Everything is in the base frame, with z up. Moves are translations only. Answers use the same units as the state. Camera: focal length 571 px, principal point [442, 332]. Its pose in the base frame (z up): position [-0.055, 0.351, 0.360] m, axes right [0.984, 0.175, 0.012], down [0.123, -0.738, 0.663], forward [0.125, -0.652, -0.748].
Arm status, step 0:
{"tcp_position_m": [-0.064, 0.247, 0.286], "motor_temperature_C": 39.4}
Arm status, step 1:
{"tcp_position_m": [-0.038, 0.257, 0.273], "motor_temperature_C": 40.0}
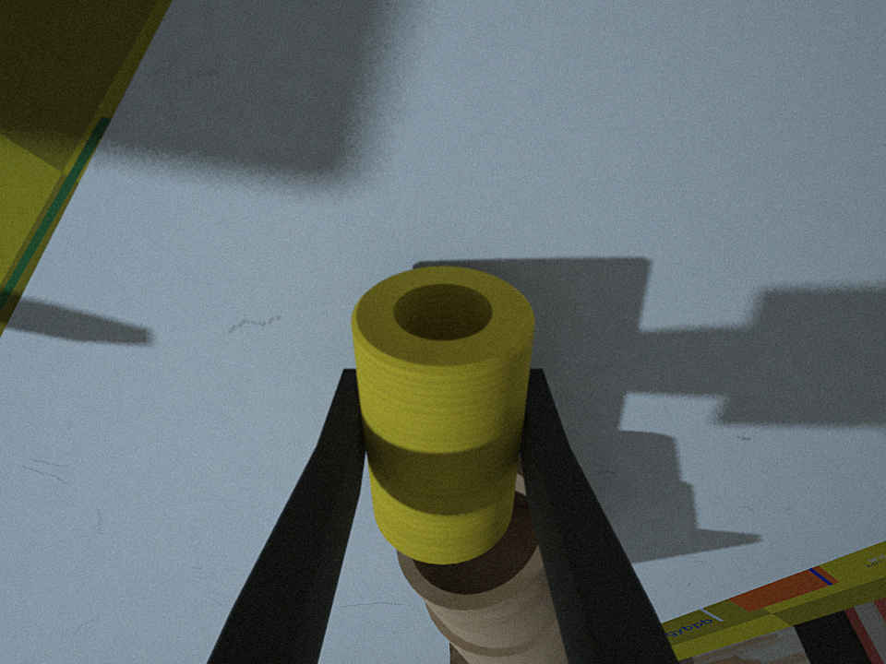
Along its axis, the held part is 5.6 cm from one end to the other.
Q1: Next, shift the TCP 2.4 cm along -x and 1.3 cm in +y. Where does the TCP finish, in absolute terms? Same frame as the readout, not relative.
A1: [-0.062, 0.270, 0.273]
